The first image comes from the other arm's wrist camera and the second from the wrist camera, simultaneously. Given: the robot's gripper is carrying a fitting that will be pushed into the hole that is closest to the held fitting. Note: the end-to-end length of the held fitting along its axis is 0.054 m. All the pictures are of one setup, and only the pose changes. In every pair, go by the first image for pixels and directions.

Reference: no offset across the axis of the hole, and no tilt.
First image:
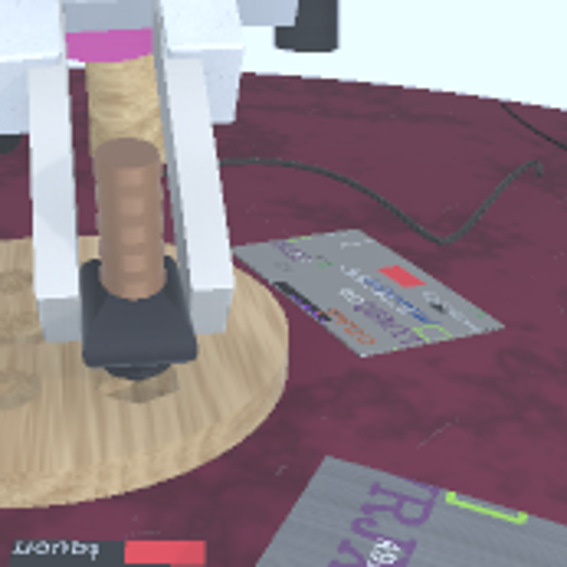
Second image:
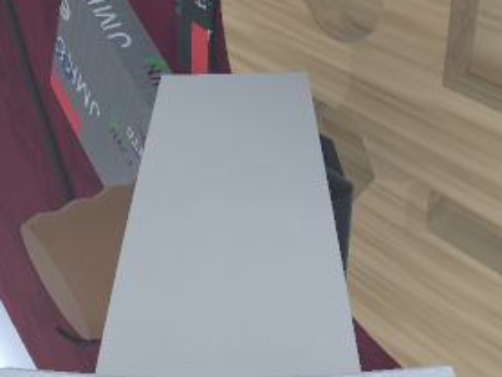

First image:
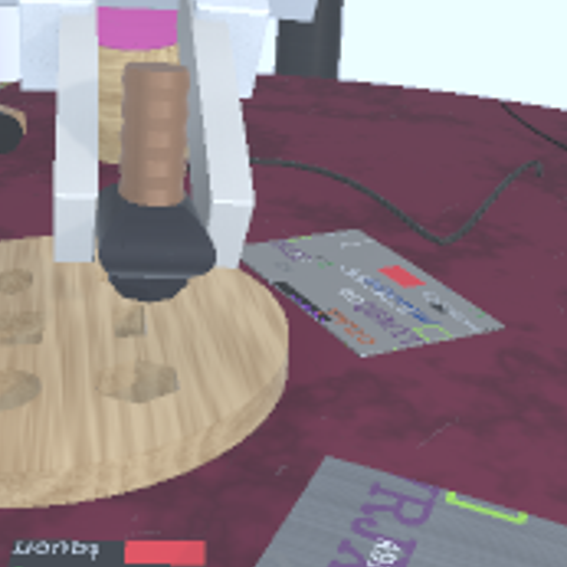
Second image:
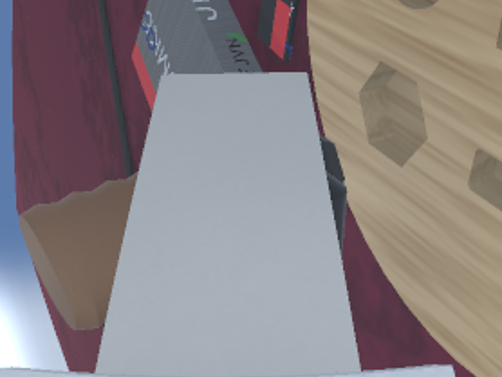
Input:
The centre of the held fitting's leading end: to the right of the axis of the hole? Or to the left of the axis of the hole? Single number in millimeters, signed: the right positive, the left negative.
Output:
3.0
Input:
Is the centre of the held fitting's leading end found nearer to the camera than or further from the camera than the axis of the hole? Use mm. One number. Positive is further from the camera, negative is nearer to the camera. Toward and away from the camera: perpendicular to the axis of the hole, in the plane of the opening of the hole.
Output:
5.3
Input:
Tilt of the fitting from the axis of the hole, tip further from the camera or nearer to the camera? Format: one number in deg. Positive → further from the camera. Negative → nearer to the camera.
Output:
-5.5
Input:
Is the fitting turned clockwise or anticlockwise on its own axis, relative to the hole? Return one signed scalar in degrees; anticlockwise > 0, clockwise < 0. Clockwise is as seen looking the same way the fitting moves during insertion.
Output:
0.0
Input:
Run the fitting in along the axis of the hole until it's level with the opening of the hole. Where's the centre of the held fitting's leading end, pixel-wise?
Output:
(149, 369)
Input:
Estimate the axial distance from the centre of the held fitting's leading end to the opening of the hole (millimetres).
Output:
21.0 mm
